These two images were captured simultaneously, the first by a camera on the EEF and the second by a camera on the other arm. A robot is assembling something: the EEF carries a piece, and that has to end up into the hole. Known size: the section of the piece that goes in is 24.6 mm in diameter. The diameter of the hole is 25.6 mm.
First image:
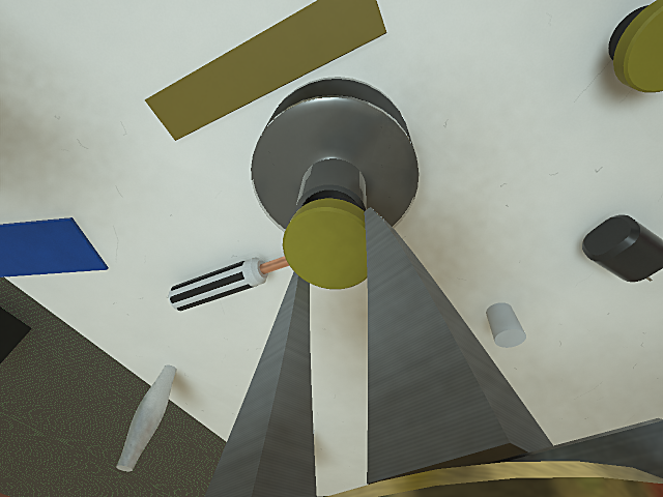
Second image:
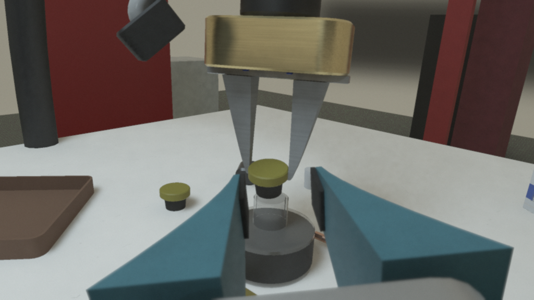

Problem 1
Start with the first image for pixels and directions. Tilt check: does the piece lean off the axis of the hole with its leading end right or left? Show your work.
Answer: Leading end at [339, 221]
20 mm back along its center line: [330, 246]
If it were straight, that would be at [337, 252]
The difference has a component of 6.7 px left
At about 2.75 px/mm, that's 6.7 / 2.75 = 2.4 mm
Its rear end leans asin(2.4 / 20) = 7° that way, so its leading end points right
Final answer: right

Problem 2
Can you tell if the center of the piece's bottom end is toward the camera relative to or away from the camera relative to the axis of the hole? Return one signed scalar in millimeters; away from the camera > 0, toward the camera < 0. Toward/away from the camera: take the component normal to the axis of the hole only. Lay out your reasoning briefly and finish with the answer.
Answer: The first image: leading end at [339, 221], hole at [330, 216]
The second image: leading end at [268, 191], hole at [271, 197]
Let g be the gap along the axis, d the offset away from the first image's camera, and s the offset to the right in the first image
s ≈ 3.7 mm
In the first image it looks 1.5 mm out along the axis: 0.56 g + 0.83 d - 0.02 s = 1.5
In the second image it looks 5.0 mm out along the axis: 0.9 g + 0.17 d + 0.4 s = 5.0
Solving: g = 4.1 mm, d = -0.9 mm
Final answer: -0.9

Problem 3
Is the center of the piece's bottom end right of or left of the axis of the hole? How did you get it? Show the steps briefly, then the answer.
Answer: Leading end at [339, 221], hole at [330, 216]
Gap along the axis ≈ 4.1 mm
Pushed straight in, it lands at [339, 215]
Its miss has a component of 8.8 px right
Scale that way ≈ 2.39 px/mm
Offset = 8.8 / 2.39 = 3.7 mm
Final answer: right

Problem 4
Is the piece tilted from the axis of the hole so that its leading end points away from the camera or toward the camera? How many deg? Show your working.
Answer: If it were straight, the piece would be seen about 35° from end-on
It's seen about 29° from end-on
Its rear end leans 35 - 29 = 6° toward the camera, so its leading end points away from the camera
Final answer: away, 6 deg

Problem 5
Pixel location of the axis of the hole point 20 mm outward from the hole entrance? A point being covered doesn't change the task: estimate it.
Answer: [327, 246]

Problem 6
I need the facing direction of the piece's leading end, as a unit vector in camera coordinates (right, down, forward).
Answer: [0.17, -0.53, 0.83]

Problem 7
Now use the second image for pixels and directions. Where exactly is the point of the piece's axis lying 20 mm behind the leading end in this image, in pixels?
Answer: [268, 171]

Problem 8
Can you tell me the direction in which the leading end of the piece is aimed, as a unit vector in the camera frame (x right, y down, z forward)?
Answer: [0.02, 0.89, 0.45]

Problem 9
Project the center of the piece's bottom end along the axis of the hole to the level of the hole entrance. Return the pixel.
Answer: [268, 195]

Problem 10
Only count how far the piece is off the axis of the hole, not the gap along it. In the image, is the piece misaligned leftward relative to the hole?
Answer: Yes
